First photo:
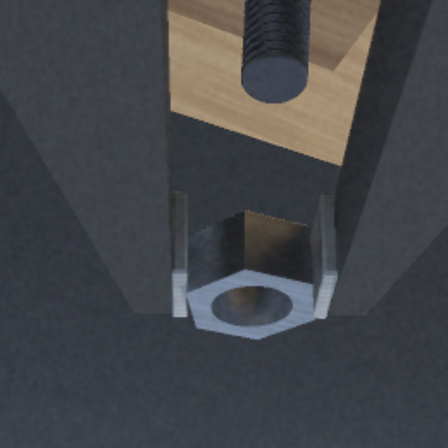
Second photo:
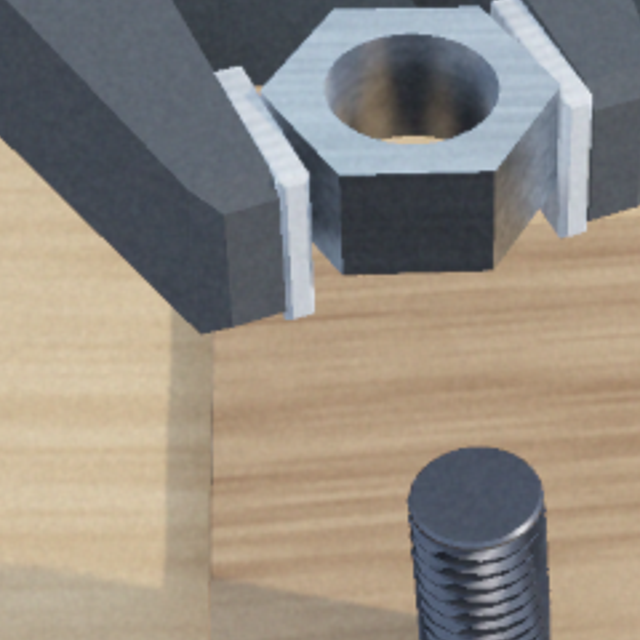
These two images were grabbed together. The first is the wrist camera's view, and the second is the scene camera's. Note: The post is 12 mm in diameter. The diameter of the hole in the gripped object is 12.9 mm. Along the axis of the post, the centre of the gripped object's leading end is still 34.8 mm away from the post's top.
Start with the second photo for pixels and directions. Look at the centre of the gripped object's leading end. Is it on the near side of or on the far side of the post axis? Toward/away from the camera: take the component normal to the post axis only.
far side

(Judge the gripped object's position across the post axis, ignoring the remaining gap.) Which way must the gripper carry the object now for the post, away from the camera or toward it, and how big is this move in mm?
Toward the camera, 1 mm.

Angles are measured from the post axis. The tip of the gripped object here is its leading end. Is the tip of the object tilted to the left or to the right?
The tip is tilted to the left.

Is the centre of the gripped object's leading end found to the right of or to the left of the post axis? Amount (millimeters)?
left, 3 mm
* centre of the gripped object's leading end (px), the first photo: (251, 250)
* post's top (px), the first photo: (274, 81)
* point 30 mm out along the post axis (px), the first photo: (267, 232)
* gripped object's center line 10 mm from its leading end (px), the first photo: (251, 306)
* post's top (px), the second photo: (475, 493)
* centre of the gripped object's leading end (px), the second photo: (413, 190)
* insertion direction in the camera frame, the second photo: [-0.04, 0.71, 0.70]
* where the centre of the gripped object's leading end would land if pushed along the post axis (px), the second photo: (438, 488)
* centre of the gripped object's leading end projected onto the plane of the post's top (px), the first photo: (260, 71)

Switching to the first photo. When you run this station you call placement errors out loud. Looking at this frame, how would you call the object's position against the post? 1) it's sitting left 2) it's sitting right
1

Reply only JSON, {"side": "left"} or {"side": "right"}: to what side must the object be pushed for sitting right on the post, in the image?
{"side": "right"}

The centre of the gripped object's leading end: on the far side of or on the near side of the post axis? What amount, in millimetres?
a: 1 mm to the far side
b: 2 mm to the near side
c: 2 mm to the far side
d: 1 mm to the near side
b

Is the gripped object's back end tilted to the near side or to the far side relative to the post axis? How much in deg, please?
0°
